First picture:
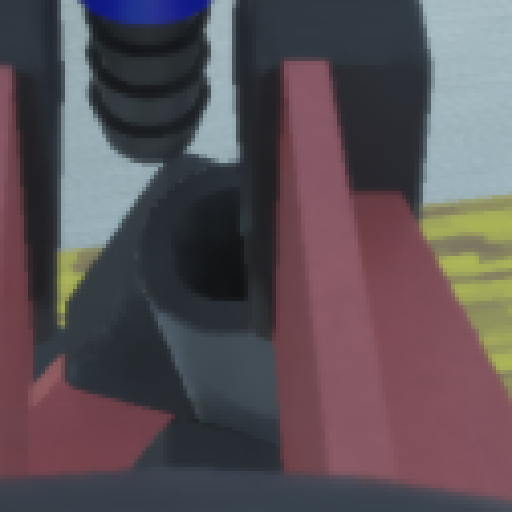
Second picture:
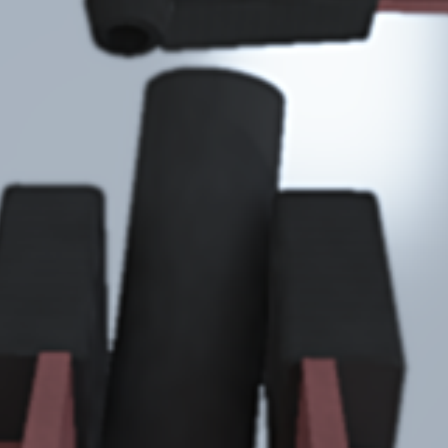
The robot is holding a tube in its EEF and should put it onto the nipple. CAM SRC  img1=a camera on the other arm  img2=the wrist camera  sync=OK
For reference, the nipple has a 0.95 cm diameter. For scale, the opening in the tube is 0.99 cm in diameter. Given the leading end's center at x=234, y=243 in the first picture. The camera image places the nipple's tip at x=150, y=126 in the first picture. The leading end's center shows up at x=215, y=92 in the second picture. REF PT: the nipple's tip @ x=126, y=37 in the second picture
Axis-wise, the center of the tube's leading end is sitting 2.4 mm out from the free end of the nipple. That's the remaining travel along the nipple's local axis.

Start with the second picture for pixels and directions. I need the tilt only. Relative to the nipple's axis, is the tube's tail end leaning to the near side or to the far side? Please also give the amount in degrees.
Far side, 12°
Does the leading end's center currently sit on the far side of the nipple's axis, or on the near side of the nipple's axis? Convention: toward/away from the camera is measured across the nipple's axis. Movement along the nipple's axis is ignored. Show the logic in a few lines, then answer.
The second picture: leading end at x=215, y=92, nipple at x=126, y=37
The first picture: leading end at x=234, y=243, nipple at x=150, y=126
Let g be the gap along the axis, d the offset away from the second picture's camera, and s the offset to the right in the second picture
s ≈ 9.4 mm
In the second picture it looks 5.4 mm out along the axis: 0.82 g + 0.58 d - 0.02 s = 5.4
In the first picture it looks 6.2 mm across the axis (right is positive): 1.0 d - 0.01 s = 6.2
Solving: g = 2.4 mm, d = 6.3 mm
So: Far side
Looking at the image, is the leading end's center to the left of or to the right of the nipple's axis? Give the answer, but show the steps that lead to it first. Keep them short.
Leading end at x=215, y=92, nipple at x=126, y=37
Gap along the axis ≈ 2.4 mm
Pushed straight on, it lands at x=215, y=73
Its miss has a component of 90.0 px right
Scale that way ≈ 9.54 px/mm
Offset = 90.0 / 9.54 = 9.4 mm
So: Right
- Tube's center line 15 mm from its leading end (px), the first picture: x=268, y=341
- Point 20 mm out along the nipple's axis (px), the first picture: x=153, y=280
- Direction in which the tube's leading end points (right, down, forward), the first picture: [-0.23, -0.68, -0.69]
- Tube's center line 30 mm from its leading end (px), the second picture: x=185, y=372
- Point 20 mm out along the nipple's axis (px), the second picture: x=119, y=208
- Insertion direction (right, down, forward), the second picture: [0.04, -0.87, 0.50]
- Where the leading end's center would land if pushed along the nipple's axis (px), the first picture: x=234, y=223
